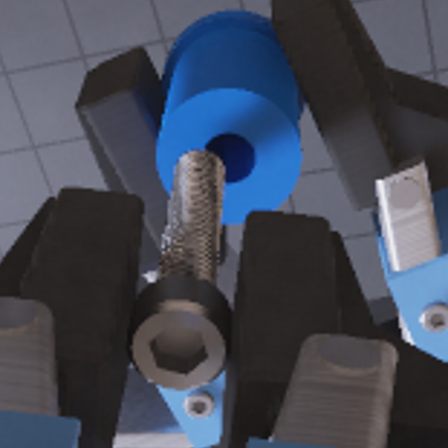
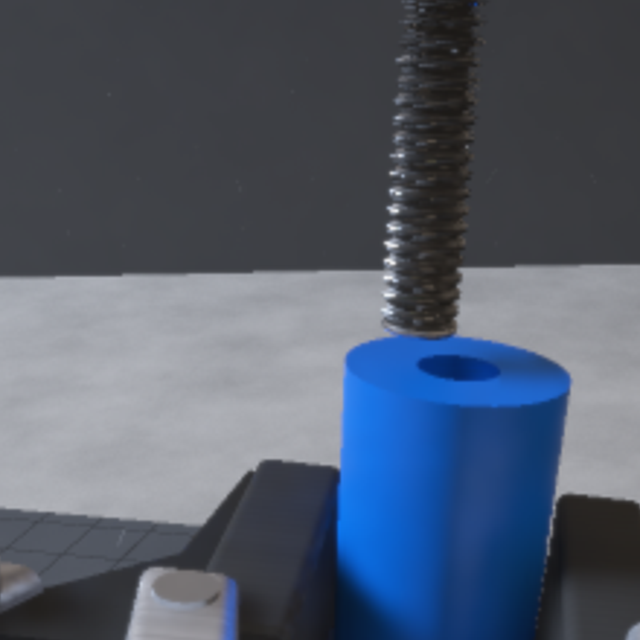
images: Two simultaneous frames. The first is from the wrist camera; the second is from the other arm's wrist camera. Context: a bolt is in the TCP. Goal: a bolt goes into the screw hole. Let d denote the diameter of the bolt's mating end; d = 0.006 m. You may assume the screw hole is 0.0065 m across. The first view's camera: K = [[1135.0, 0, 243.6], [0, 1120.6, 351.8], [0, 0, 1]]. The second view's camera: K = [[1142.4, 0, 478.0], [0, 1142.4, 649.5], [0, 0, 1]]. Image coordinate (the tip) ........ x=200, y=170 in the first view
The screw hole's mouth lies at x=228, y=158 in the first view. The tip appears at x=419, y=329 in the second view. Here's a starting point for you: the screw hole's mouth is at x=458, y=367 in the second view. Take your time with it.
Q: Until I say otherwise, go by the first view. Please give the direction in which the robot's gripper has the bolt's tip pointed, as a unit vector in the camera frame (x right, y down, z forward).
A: [0.01, -0.52, 0.85]

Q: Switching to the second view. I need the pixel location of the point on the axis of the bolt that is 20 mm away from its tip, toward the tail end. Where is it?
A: x=442, y=32

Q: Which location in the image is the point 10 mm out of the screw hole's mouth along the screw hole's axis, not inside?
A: x=471, y=231

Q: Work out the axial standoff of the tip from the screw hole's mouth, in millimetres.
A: 2.4 mm

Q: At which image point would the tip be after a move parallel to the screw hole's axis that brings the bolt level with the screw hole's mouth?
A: x=416, y=360

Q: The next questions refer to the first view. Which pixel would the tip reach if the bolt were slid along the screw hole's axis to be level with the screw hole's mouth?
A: x=201, y=163

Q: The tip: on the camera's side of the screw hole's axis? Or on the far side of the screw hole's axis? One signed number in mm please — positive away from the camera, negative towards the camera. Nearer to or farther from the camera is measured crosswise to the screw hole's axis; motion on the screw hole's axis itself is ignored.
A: 1.0

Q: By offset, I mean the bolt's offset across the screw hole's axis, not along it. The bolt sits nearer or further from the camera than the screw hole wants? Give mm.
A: Further, 1.0 mm.

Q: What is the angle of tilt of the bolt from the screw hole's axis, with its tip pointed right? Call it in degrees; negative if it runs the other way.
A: 0
